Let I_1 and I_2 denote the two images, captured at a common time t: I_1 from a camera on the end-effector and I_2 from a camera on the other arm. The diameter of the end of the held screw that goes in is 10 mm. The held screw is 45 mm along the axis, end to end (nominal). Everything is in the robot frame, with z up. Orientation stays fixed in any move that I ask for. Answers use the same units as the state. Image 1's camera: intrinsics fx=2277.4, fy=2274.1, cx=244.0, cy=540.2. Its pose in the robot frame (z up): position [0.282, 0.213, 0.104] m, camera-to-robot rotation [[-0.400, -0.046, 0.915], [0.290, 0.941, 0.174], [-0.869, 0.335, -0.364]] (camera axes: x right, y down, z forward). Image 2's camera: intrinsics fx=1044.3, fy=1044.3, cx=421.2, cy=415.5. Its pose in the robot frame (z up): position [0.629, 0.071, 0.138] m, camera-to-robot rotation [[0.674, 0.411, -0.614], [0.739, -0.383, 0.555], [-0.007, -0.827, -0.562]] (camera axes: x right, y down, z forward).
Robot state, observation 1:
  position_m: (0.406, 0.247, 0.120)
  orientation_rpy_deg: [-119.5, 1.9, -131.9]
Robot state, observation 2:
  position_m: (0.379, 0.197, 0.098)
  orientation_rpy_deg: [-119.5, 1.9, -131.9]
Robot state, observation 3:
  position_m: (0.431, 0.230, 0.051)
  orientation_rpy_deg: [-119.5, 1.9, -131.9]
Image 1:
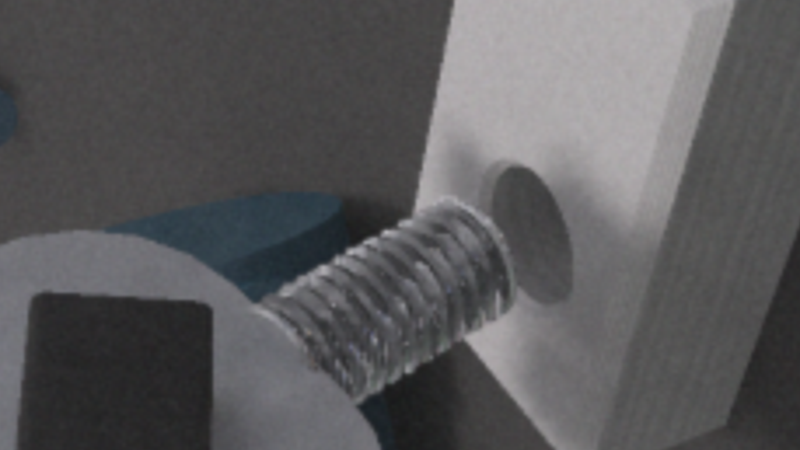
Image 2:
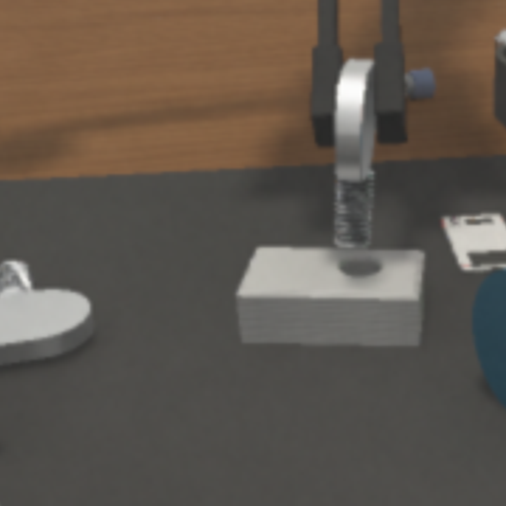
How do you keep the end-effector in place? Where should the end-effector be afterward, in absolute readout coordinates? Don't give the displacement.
(0.431, 0.230, 0.051)
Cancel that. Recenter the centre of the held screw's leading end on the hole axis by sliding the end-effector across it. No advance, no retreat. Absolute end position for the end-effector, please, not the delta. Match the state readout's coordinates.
(0.434, 0.230, 0.051)
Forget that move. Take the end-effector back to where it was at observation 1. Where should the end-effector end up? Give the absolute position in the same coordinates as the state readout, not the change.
(0.406, 0.247, 0.120)
